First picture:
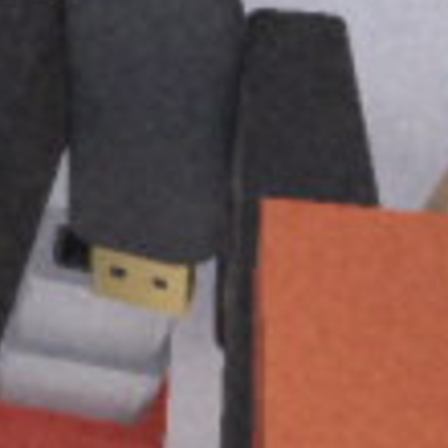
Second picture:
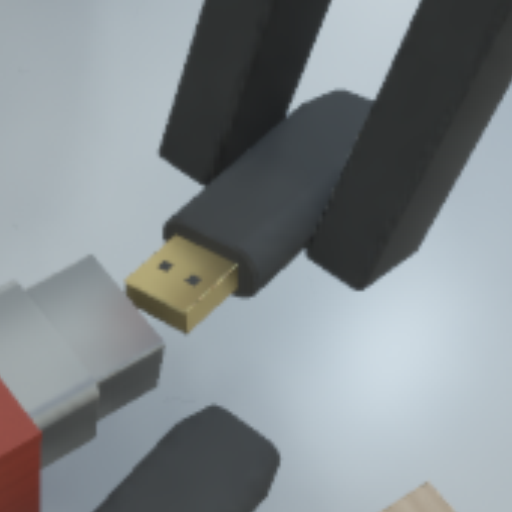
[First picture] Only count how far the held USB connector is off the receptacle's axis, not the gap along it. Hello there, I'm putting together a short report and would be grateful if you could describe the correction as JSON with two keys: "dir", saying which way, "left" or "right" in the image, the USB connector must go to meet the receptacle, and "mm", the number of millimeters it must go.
{"dir": "left", "mm": 5.7}

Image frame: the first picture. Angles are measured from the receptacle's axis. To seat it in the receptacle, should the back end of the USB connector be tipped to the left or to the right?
right

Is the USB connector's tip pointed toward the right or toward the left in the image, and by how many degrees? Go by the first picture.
Toward the right, 13°

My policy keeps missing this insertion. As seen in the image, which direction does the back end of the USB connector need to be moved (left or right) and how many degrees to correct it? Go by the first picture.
Right, 13 degrees

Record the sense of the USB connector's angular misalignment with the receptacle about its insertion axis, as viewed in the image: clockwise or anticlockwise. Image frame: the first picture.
clockwise

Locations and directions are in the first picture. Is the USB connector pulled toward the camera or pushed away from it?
pulled

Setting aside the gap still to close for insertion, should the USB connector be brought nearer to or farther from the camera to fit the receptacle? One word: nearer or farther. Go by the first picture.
farther

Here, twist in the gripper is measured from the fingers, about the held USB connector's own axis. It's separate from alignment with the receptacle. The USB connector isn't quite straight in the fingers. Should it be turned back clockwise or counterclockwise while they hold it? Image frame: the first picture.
It should be turned back counterclockwise, 12 degrees.

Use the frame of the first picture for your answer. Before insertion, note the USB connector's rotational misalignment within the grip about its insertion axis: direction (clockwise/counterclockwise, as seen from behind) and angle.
Clockwise, 12°
